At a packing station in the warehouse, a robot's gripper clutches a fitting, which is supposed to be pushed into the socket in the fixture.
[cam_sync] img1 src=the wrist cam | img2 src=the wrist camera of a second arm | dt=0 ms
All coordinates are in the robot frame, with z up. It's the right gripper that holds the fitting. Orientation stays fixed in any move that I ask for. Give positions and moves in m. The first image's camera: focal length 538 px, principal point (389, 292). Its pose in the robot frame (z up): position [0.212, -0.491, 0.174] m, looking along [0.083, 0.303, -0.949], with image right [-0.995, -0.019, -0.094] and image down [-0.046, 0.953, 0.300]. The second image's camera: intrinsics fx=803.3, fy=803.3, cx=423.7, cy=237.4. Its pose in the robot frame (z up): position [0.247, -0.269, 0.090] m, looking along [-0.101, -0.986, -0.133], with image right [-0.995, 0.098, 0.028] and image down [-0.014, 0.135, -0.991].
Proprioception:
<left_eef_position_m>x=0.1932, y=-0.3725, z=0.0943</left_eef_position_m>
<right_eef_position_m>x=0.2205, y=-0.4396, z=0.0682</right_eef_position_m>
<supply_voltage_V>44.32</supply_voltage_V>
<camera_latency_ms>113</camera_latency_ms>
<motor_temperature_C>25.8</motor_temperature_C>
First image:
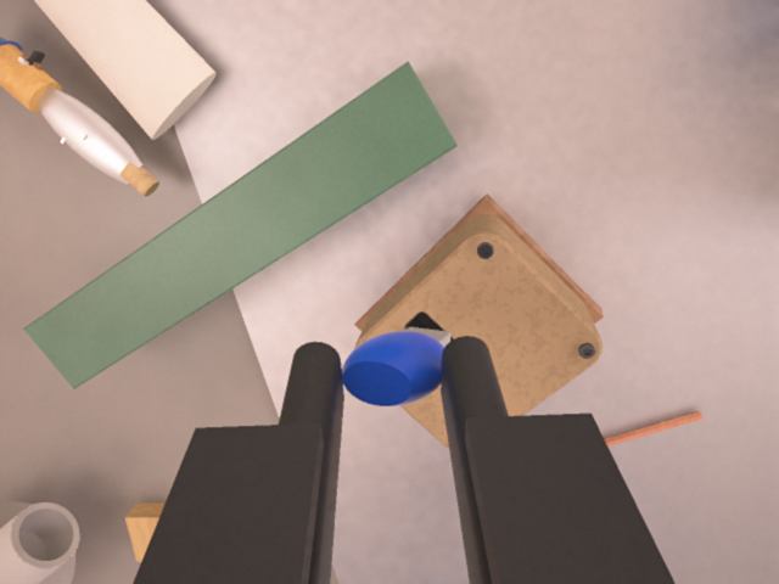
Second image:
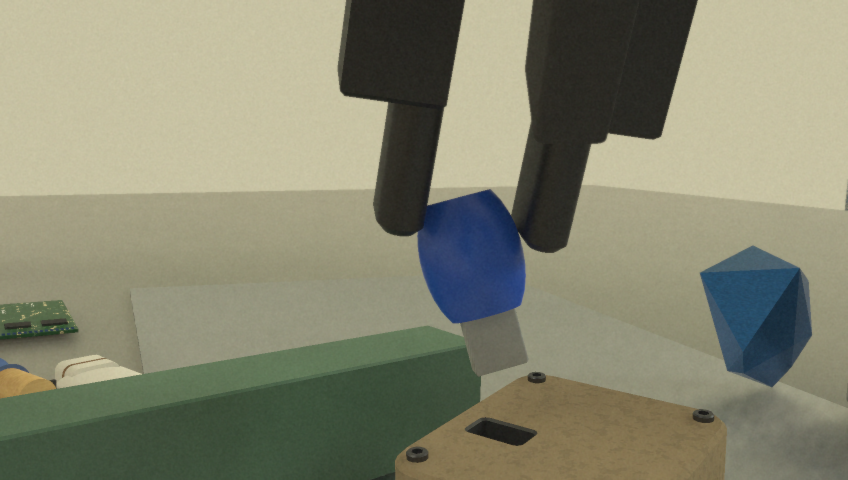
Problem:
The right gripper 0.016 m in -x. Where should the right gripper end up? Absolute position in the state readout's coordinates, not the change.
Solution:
x=0.2045, y=-0.4396, z=0.0682
